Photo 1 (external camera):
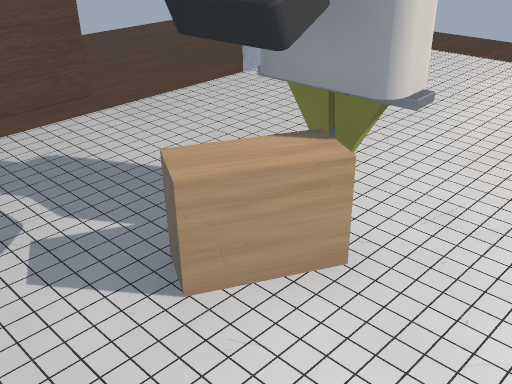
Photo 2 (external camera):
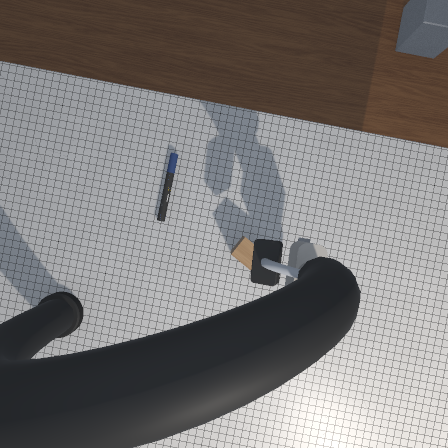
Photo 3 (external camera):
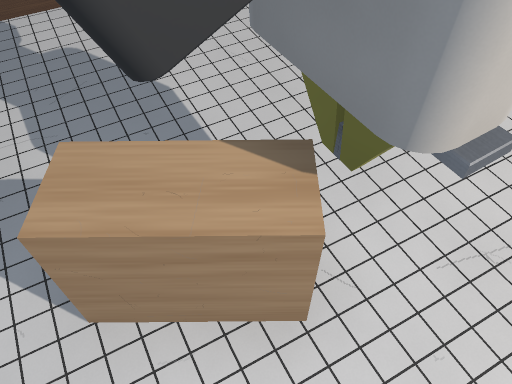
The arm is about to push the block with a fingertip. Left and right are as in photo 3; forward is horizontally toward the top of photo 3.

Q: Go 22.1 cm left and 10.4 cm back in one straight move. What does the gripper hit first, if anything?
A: The block
